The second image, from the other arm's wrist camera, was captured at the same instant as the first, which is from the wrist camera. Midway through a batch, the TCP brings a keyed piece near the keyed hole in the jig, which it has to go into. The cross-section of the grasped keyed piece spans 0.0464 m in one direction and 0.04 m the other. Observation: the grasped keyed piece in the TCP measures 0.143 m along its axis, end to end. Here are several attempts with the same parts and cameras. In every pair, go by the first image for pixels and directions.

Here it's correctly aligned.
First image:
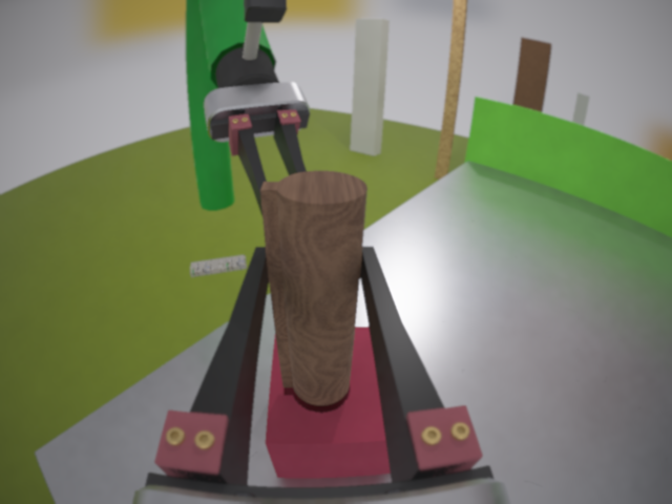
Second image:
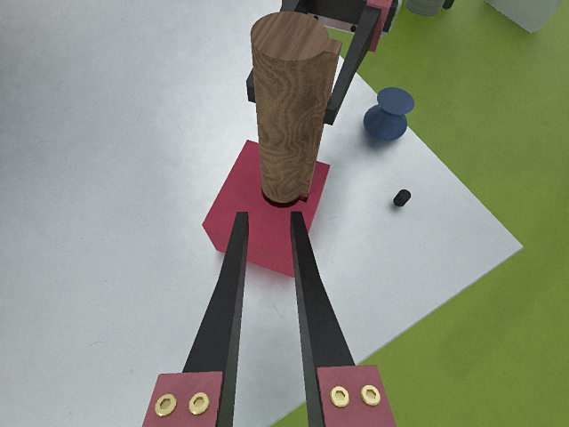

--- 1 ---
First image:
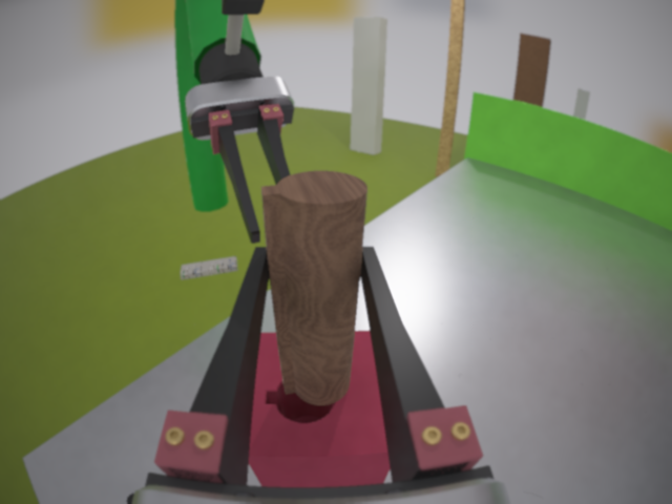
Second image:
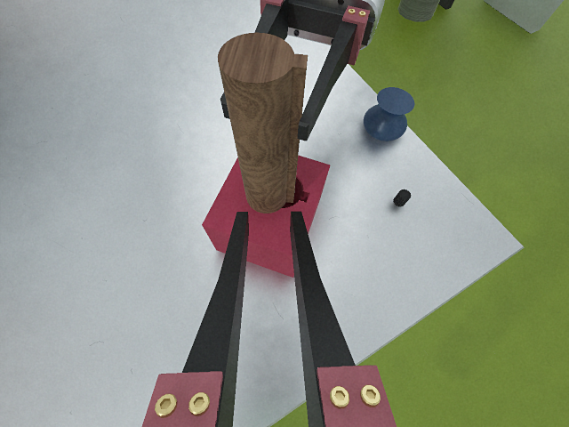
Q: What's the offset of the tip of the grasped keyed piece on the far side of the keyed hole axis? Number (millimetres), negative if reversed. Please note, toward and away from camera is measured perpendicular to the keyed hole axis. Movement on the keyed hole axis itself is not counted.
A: 11.8

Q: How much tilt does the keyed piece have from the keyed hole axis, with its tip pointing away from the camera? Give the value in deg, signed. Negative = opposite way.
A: 0
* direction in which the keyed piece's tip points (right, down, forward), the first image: [-0.03, 0.84, 0.54]
